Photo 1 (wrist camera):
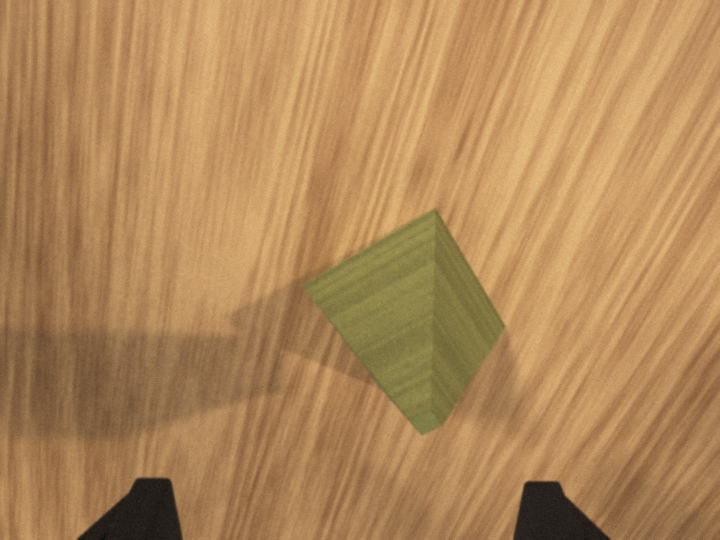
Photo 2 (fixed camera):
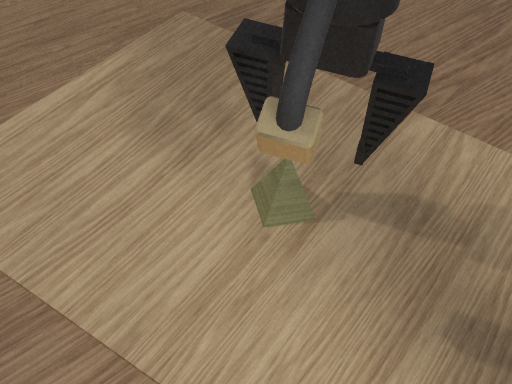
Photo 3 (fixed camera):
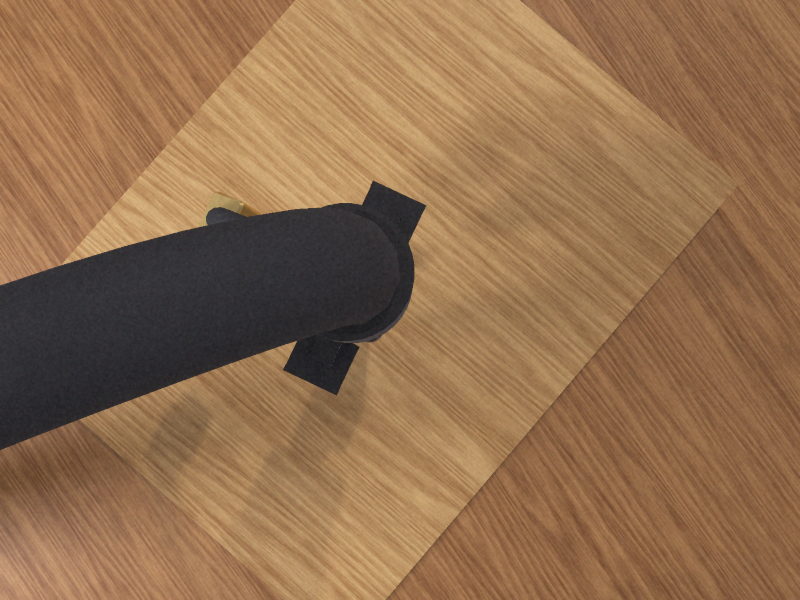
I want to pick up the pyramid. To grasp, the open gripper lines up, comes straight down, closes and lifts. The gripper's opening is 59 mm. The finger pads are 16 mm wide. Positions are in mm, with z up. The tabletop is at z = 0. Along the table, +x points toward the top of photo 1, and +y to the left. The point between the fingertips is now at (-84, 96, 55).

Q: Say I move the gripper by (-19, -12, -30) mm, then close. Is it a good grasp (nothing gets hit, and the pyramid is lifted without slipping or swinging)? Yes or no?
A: No

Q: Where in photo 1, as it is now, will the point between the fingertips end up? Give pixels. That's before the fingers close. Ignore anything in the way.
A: (400, 468)
